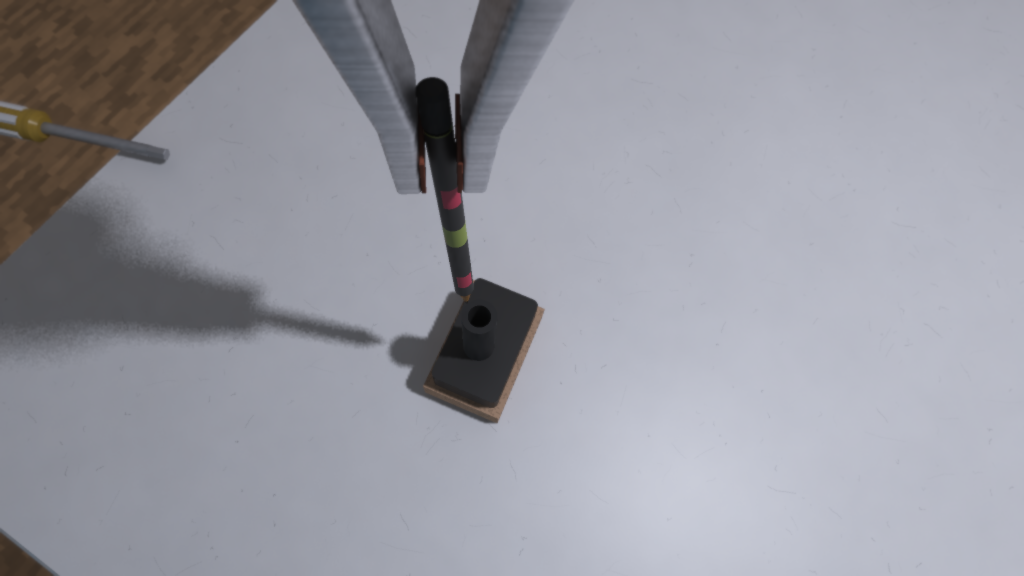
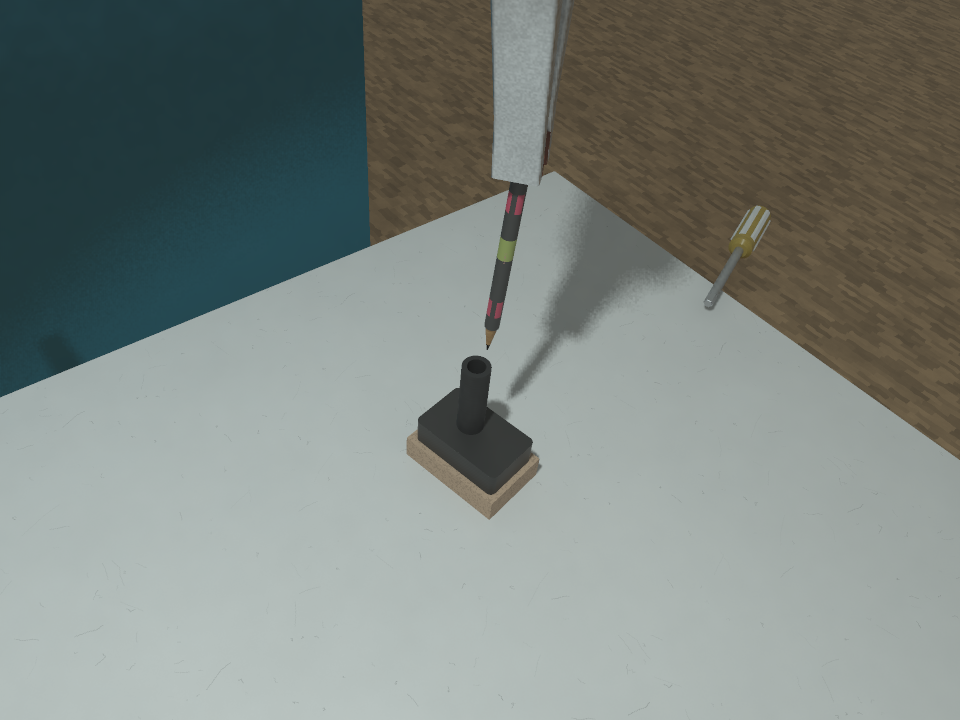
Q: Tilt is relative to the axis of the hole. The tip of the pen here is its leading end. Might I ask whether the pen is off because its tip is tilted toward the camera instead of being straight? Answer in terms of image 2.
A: Yes
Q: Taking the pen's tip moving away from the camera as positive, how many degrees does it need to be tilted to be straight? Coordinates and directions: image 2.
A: 2°
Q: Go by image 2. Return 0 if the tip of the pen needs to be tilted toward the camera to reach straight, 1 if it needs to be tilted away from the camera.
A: 1
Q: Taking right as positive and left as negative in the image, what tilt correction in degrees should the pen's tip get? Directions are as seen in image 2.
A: 3°
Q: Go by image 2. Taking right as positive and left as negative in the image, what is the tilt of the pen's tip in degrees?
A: -3°
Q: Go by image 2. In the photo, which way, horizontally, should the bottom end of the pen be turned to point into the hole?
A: Right
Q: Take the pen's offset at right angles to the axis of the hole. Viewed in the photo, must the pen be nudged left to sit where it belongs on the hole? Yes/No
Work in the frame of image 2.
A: Yes
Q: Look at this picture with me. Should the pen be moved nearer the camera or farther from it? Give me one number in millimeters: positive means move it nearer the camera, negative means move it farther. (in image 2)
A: +4.5 mm
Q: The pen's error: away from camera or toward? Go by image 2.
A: Away from the camera.
